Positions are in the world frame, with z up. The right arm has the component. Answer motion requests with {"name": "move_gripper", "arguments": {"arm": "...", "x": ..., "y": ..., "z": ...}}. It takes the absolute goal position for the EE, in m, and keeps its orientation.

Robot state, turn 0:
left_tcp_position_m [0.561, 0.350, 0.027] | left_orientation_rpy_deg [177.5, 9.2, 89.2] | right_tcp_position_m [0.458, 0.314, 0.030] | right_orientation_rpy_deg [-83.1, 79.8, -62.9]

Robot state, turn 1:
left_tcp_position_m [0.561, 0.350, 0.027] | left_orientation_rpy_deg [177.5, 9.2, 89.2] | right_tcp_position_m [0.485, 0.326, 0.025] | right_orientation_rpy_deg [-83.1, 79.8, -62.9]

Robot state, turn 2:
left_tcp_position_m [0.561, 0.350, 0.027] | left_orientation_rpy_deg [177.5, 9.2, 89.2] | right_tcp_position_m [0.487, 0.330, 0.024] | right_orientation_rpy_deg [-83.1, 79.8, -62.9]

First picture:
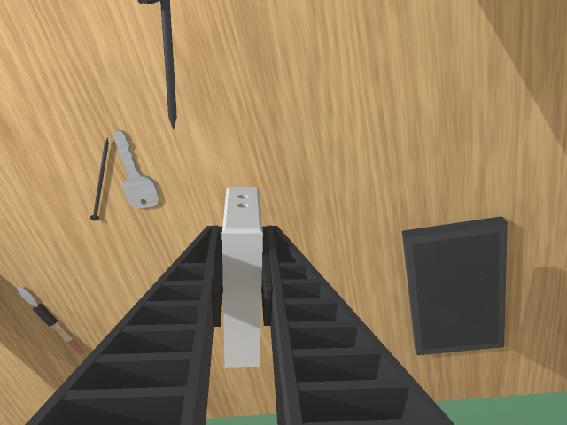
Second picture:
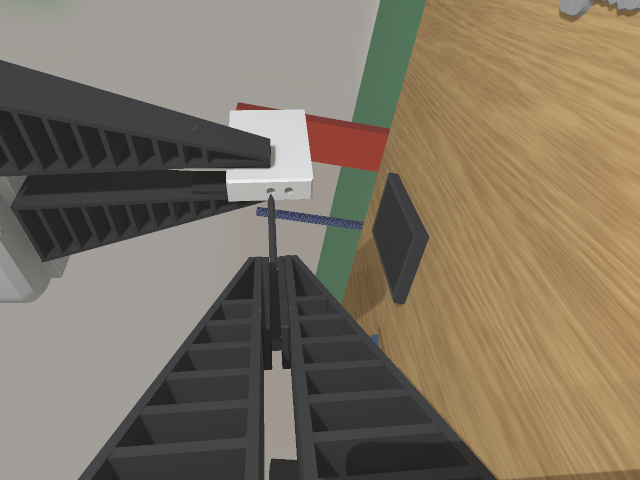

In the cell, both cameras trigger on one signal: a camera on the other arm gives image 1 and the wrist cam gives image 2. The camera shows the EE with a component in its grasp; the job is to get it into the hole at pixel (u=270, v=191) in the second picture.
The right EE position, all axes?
[0.487, 0.330, 0.024]
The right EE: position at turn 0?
[0.458, 0.314, 0.030]
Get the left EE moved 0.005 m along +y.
{"name": "move_gripper", "arguments": {"arm": "left", "x": 0.561, "y": 0.355, "z": 0.027}}
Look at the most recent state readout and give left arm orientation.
[177.5, 9.2, 89.2]
